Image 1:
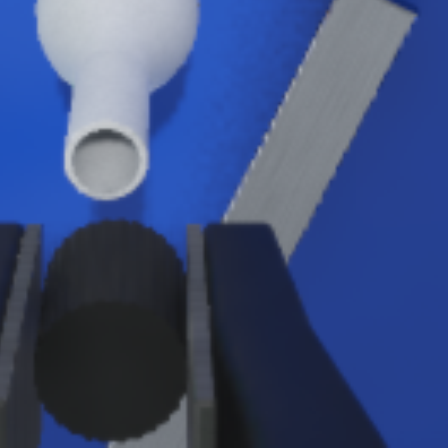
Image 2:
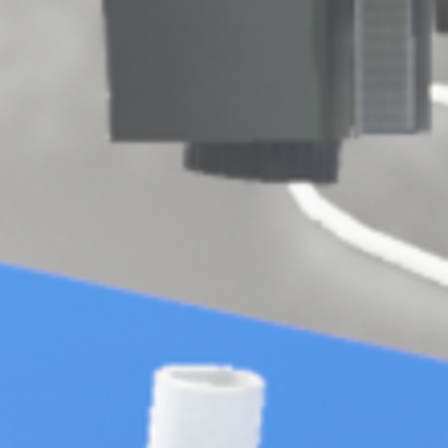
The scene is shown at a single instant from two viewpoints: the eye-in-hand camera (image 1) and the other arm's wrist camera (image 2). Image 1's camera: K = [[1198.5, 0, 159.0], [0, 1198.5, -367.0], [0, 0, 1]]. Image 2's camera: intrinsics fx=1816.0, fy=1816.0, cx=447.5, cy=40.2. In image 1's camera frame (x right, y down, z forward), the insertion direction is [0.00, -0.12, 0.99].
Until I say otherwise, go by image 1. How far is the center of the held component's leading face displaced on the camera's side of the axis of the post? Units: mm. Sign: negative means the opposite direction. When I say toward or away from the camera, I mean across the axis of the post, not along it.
-2.0

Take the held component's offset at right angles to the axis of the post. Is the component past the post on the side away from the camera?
Yes

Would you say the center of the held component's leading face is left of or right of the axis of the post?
right

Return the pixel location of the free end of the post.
(105, 161)

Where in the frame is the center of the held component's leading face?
(115, 284)

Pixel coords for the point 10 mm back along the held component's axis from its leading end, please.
(112, 349)

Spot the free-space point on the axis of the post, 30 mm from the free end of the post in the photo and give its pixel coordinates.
(92, 328)

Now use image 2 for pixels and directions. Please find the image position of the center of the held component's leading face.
(260, 175)

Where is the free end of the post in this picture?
(210, 376)

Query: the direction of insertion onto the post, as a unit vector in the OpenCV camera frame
[-0.11, 0.99, 0.00]

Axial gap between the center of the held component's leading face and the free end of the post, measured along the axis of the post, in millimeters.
20.3 mm

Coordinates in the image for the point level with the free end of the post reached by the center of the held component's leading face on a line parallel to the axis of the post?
(238, 377)

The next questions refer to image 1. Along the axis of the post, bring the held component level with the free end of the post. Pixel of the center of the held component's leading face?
(121, 177)
